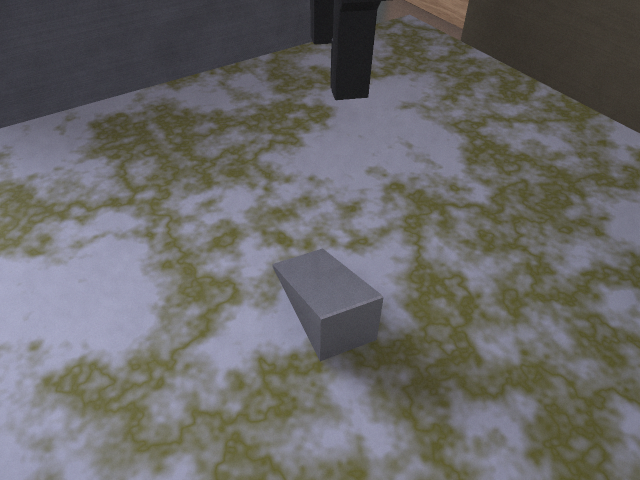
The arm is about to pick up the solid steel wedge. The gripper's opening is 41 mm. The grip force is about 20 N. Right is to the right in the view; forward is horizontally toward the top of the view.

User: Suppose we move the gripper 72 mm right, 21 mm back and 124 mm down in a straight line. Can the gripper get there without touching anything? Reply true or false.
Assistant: true
